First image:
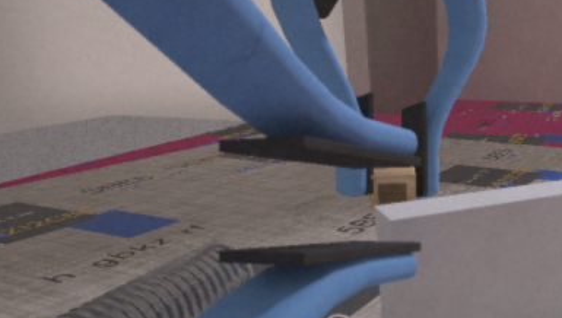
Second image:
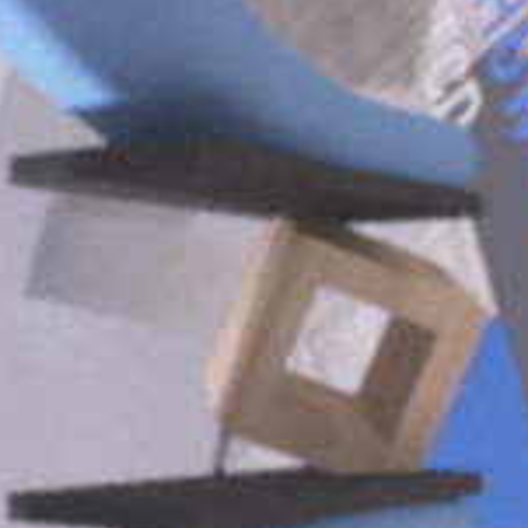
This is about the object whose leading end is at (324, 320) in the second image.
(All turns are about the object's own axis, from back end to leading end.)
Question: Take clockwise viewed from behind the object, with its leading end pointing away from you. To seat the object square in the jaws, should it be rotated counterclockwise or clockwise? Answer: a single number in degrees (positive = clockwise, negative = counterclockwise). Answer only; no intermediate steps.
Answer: -20.2

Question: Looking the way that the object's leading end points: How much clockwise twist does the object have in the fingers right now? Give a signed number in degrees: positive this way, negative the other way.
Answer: 20.2

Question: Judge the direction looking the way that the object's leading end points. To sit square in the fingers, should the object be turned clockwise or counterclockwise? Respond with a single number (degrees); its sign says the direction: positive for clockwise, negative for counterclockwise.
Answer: -20.2

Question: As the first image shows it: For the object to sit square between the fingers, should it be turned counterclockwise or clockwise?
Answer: clockwise
